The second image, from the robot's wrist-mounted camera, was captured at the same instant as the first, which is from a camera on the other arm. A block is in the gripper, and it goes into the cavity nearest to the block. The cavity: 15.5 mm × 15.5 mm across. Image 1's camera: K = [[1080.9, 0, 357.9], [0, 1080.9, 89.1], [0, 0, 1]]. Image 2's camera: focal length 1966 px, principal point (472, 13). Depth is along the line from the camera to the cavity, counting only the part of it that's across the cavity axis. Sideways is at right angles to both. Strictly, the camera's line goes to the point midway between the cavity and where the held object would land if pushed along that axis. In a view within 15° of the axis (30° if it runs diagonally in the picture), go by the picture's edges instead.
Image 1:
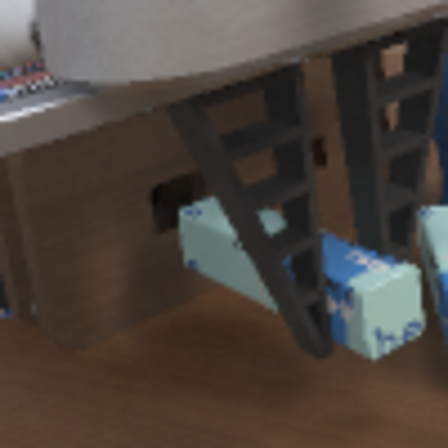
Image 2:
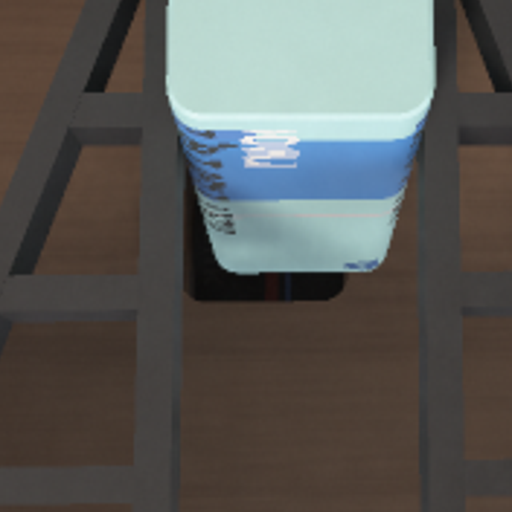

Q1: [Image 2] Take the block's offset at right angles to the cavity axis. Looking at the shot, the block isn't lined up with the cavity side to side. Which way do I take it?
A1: Left

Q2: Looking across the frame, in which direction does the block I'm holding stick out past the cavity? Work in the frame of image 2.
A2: To the right.

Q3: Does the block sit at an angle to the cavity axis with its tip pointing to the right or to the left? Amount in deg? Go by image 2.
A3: 0°
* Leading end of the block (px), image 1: (207, 229)
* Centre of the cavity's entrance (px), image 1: (181, 207)
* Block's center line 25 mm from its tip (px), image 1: (273, 259)
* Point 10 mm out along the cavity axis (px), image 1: (204, 217)
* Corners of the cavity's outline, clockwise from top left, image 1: (148, 187), (203, 167), (211, 226), (158, 248)
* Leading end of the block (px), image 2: (301, 188)
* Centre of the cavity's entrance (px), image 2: (264, 218)
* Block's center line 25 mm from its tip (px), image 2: (301, 128)
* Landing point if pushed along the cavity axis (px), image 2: (301, 218)
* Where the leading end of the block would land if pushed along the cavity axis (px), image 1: (169, 212)
